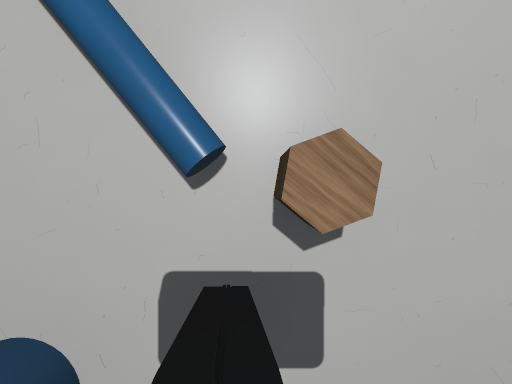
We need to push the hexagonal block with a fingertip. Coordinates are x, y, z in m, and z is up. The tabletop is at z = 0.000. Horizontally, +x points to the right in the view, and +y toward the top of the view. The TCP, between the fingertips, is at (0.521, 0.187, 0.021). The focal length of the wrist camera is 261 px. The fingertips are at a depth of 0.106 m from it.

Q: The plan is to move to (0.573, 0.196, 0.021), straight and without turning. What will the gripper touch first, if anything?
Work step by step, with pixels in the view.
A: Path of the gripper's tip: (227, 295) to (354, 272)
Height above the table: 0.021 m to 0.021 m
Nothing is in the way.
Answer: Nothing
